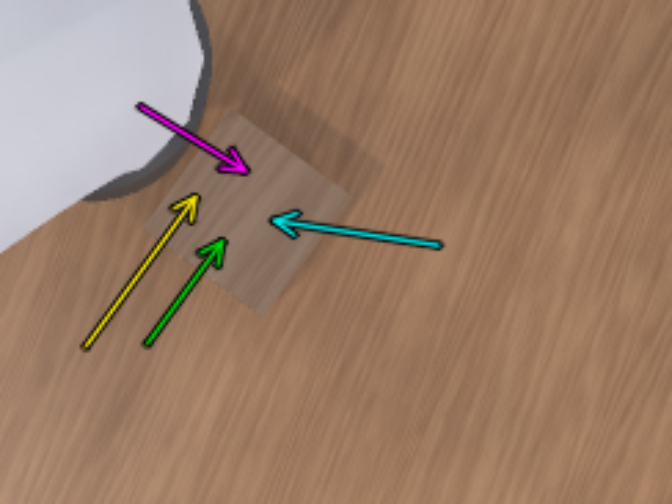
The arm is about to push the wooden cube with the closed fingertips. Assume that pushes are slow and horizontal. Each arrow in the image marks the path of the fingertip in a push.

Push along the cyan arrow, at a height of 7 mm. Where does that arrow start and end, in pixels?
From (439, 245) to (274, 220)

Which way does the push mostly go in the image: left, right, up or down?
left

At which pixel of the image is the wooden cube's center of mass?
(244, 214)

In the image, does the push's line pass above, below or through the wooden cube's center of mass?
Through it

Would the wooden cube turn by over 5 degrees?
No
